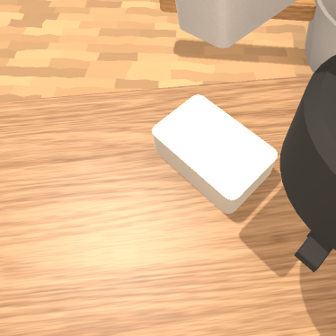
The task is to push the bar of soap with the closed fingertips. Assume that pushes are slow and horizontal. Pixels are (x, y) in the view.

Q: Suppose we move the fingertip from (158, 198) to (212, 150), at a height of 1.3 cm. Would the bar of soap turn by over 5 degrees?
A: No.
